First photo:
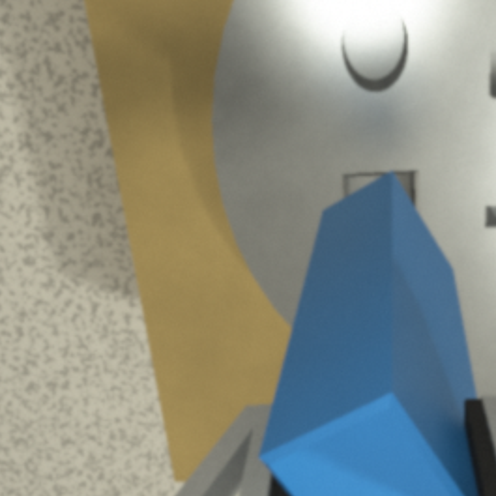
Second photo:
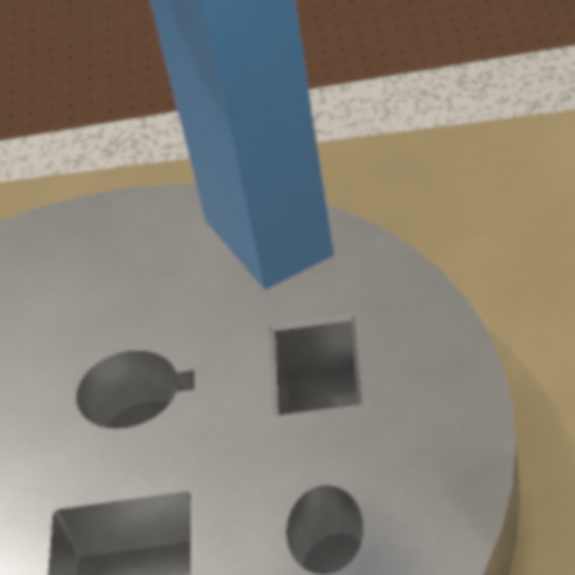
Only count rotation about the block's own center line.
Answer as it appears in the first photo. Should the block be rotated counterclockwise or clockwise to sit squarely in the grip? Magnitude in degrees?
Clockwise, 29°
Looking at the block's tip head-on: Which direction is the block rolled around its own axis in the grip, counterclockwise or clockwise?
Clockwise
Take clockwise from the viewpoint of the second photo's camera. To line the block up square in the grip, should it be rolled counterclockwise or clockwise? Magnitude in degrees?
Clockwise, 29°
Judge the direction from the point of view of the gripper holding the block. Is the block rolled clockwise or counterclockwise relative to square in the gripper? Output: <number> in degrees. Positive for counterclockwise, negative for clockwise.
29
